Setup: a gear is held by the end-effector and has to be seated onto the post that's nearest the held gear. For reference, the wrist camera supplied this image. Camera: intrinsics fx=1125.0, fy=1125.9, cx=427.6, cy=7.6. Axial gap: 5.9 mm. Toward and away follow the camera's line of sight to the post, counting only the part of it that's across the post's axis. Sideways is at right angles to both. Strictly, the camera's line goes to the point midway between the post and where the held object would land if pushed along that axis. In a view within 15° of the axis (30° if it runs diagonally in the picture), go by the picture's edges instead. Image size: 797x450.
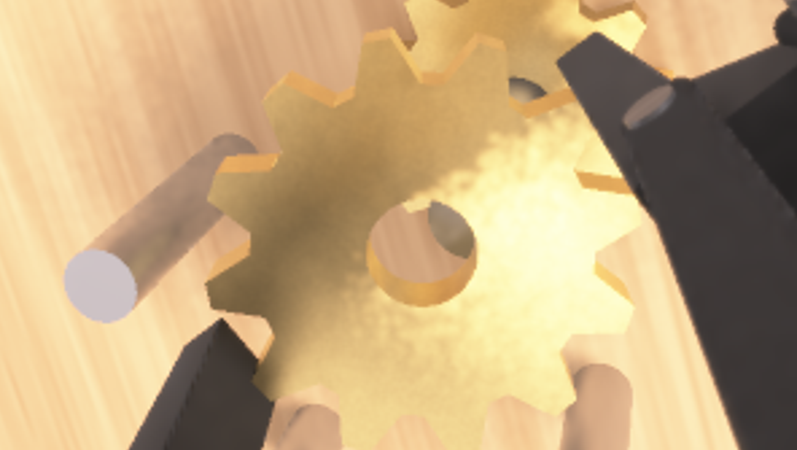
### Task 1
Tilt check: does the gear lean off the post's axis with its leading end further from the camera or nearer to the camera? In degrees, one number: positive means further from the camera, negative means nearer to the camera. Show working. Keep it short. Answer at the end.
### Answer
Leading end at [422, 232]
10 mm back along its center line: [422, 262]
If it were straight, that would be at [403, 268]
The difference has a component of 12.9 px nearer to the camera
At about 7.88 px/mm, that's 12.9 / 7.88 = 1.6 mm
Its tail end leans asin(1.6 / 10) = 9° that way, so its leading end points further from the camera
Answer: 9

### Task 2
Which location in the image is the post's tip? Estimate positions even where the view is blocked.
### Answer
[470, 218]

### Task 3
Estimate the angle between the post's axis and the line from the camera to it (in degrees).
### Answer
26

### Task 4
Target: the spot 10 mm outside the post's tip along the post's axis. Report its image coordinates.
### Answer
[455, 252]

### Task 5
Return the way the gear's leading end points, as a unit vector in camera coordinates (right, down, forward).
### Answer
[0.00, -0.14, 0.99]

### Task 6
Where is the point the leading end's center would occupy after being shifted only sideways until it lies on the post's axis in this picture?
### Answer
[461, 238]

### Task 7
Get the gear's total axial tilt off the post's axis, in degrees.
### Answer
13
